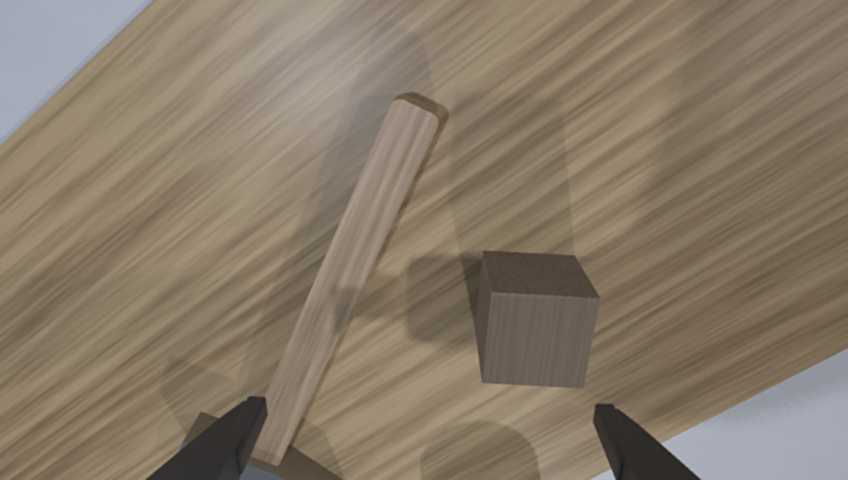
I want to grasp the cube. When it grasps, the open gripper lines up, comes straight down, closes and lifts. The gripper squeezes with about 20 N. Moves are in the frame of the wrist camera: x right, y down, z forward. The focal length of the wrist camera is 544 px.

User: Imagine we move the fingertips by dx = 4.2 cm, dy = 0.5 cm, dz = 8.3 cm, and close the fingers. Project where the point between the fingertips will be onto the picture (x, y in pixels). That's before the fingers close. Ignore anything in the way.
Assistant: (518, 363)

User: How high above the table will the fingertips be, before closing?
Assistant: 2.1 cm

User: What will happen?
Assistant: It slips out as the fingers close.
